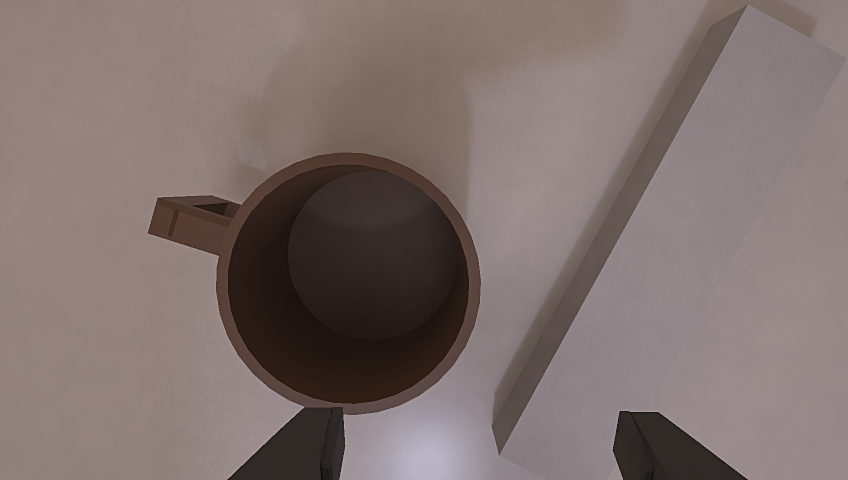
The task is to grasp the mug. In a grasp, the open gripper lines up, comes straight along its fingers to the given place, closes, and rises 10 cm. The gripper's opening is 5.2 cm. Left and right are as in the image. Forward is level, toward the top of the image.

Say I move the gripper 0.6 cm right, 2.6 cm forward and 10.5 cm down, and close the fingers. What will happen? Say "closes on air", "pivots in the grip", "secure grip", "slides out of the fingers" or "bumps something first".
secure grip
